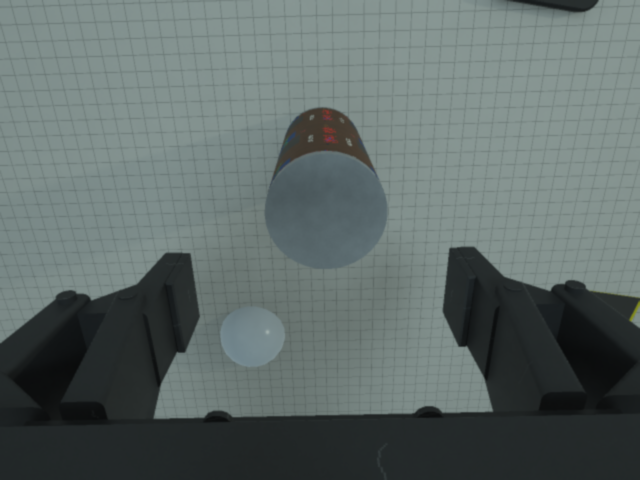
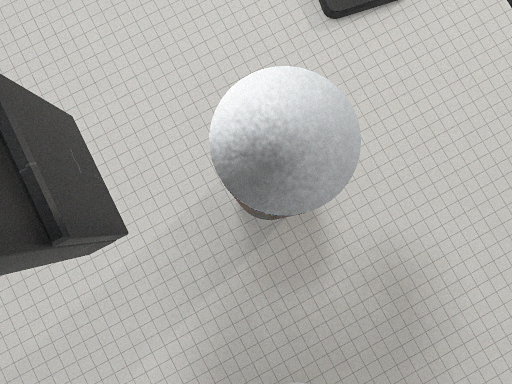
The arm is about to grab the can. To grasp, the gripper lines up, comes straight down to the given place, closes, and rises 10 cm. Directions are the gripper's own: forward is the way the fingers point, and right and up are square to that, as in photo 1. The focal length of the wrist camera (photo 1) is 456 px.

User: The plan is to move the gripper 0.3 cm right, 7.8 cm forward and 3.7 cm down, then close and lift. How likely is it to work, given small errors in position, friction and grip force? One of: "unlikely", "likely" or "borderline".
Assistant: unlikely

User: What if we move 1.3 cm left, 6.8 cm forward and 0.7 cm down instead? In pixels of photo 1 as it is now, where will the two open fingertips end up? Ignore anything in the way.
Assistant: (204, 224) and (377, 221)

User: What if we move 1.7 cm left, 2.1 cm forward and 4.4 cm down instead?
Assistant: (180, 356) and (378, 351)

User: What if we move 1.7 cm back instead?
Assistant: (181, 314) and (460, 309)

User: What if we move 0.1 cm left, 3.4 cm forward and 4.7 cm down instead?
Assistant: (227, 341) and (412, 337)
